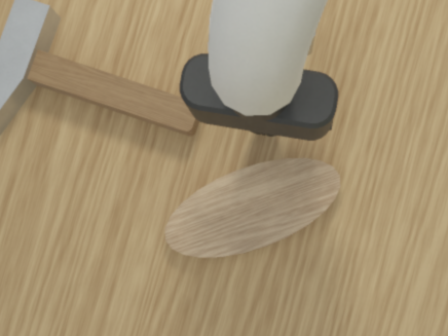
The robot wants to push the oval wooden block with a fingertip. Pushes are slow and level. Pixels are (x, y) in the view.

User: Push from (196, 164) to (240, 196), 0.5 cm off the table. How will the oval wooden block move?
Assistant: It slides along with almost no turn.

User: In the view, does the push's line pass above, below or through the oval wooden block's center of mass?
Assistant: Through it

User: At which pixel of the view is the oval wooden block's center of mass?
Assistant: (253, 208)
